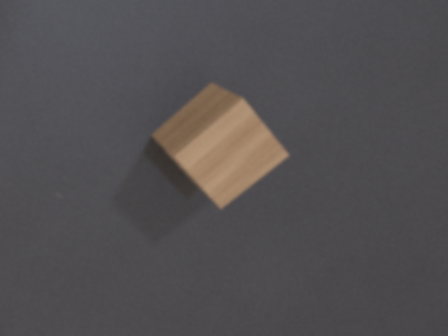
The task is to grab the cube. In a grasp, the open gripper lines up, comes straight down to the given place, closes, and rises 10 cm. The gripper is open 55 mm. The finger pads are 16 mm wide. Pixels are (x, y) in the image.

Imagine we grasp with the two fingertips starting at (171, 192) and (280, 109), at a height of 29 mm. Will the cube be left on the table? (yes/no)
no
